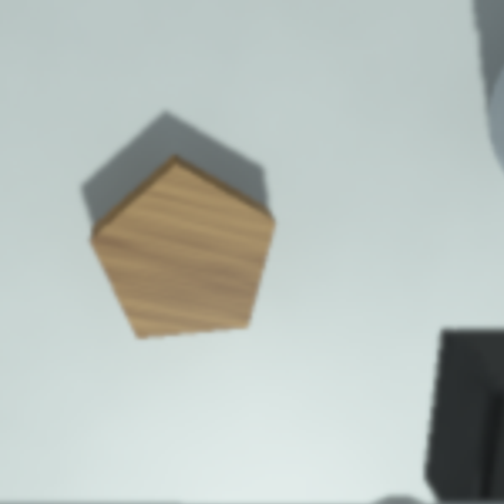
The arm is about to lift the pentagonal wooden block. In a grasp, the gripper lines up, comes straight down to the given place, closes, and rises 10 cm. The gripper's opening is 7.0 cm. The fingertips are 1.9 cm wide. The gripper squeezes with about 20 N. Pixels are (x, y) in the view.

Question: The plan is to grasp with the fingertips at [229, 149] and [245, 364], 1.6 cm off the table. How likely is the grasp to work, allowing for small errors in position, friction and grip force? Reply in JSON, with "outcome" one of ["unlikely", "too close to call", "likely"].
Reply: {"outcome": "too close to call"}
